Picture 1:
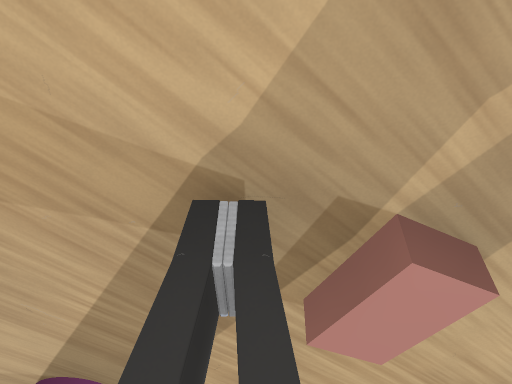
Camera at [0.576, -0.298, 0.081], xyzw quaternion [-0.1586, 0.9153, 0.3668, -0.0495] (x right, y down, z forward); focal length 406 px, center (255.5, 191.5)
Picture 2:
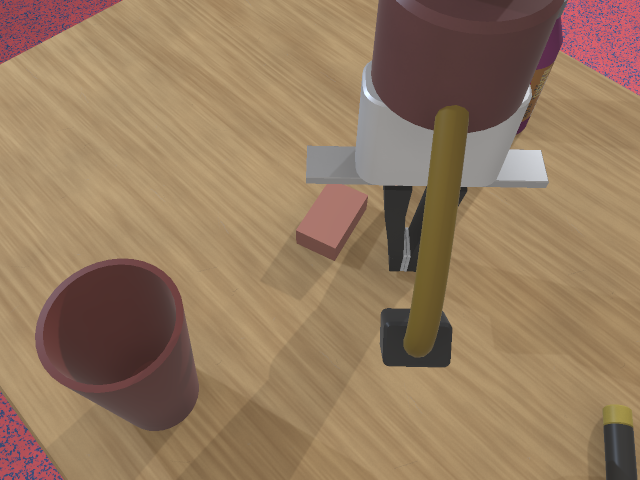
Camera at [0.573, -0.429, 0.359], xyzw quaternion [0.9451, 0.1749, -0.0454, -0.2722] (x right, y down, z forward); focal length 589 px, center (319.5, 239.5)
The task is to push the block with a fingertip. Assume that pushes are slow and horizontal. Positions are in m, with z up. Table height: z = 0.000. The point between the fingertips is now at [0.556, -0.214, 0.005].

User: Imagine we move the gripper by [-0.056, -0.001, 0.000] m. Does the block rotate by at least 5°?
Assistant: Yes

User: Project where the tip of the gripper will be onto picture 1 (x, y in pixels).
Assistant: [407, 269]

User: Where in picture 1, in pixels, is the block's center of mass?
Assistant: [388, 297]
